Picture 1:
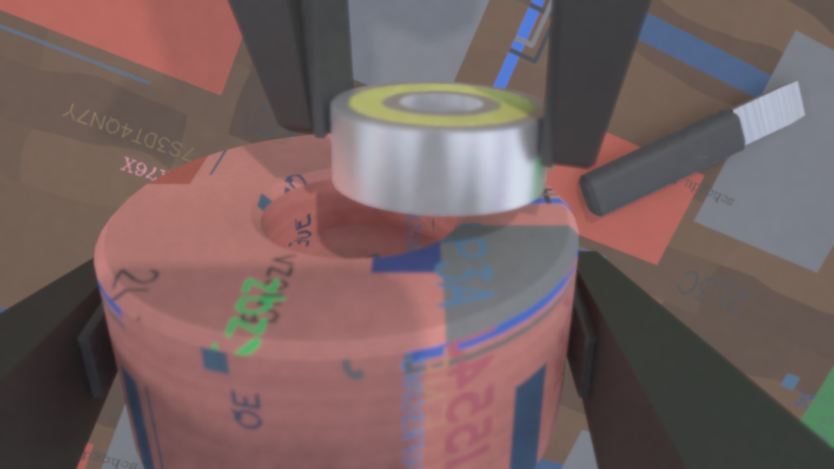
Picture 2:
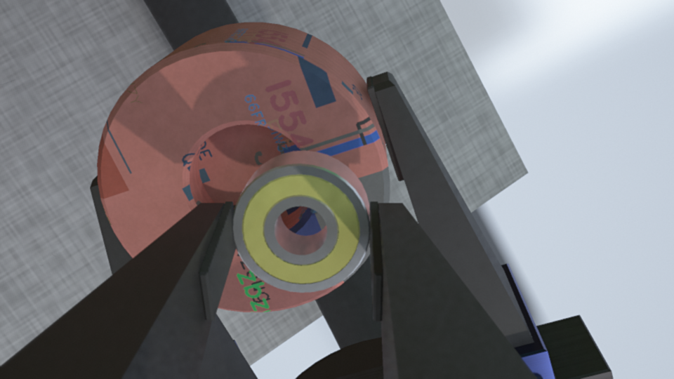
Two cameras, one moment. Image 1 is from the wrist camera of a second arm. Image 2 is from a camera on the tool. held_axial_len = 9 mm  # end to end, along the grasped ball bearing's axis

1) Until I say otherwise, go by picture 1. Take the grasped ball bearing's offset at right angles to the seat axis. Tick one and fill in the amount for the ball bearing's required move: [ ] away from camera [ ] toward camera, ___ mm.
Away from camera, 6.6 mm
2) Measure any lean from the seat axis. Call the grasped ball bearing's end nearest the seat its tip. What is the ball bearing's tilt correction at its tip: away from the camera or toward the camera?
The tip needs 5° away from the camera.
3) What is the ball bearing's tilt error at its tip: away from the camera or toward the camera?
The tip is off by 5° toward the camera.
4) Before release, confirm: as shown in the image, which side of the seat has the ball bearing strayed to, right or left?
Right
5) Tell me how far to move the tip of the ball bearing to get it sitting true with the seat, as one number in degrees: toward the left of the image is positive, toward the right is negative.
-2°
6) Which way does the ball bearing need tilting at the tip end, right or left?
Right
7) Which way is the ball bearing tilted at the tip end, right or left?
Left
